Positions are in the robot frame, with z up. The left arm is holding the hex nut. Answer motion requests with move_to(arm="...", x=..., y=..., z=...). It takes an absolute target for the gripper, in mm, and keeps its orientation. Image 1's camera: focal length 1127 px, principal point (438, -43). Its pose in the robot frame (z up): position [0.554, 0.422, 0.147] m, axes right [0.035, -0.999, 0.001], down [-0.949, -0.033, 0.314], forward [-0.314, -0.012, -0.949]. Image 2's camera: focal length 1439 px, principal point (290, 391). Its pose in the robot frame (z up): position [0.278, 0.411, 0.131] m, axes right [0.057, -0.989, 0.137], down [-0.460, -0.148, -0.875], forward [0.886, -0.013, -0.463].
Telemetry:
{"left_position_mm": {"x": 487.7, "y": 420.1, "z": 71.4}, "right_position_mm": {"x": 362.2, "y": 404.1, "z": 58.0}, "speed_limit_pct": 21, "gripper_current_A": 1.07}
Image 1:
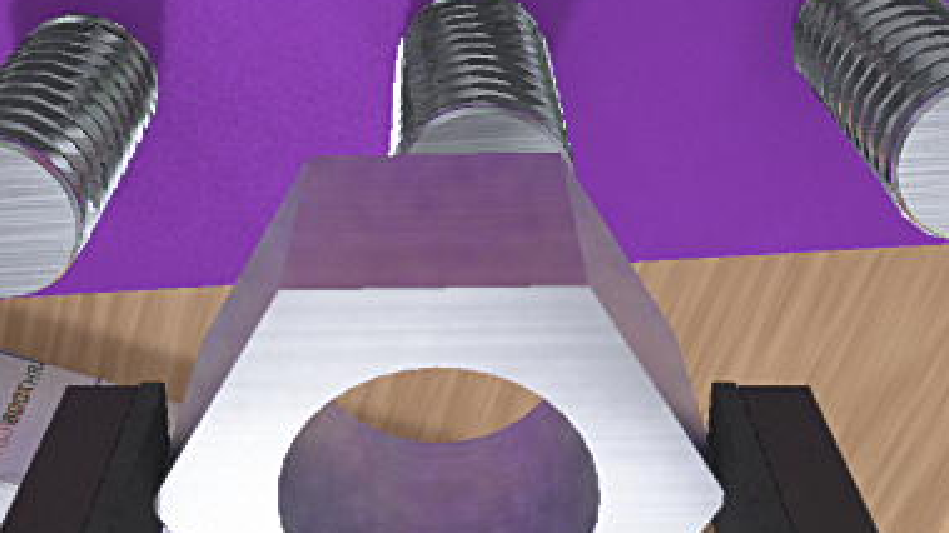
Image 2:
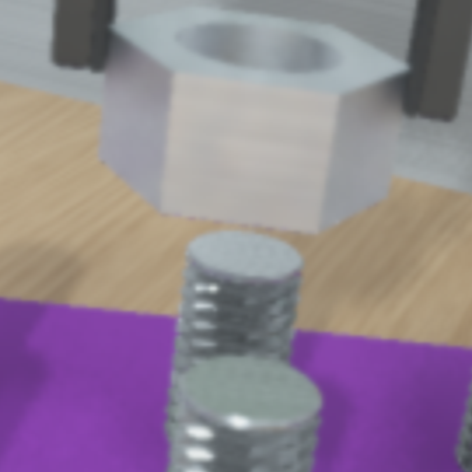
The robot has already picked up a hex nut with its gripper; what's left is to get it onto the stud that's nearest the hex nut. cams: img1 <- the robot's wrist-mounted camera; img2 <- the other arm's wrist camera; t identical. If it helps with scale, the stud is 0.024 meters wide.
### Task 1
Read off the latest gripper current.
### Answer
1.07 A
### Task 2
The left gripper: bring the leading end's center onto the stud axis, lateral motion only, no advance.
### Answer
move_to(arm="left", x=483.8, y=414.4, z=71.4)
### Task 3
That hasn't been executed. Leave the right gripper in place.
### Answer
move_to(arm="right", x=362.2, y=404.1, z=58.0)
